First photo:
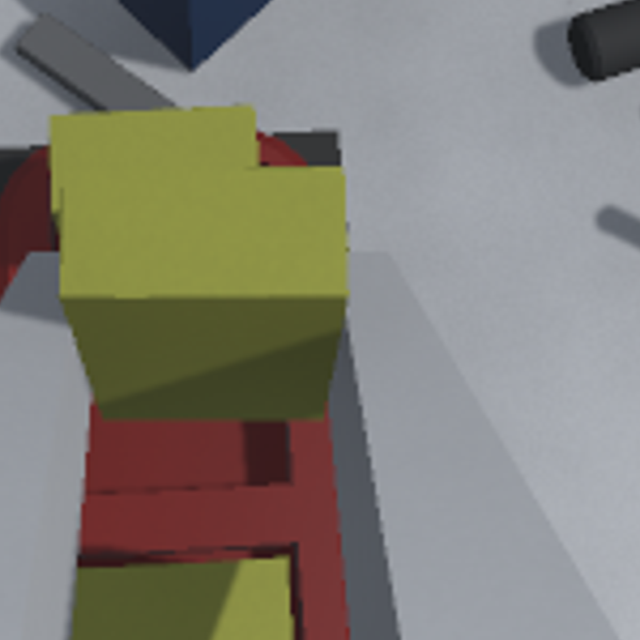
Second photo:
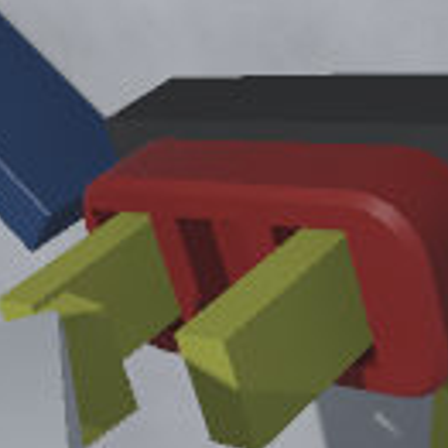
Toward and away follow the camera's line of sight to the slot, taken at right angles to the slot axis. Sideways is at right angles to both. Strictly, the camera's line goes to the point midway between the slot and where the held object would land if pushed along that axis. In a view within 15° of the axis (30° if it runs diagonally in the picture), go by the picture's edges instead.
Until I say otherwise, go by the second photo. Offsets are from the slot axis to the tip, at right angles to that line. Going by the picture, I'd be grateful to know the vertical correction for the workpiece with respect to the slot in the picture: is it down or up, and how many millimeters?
Down, 4 mm
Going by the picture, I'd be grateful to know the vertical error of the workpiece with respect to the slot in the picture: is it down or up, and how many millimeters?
Up, 4 mm
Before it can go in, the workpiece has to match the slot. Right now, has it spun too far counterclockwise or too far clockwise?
clockwise
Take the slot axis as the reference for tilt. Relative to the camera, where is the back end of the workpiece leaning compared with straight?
Away from the camera
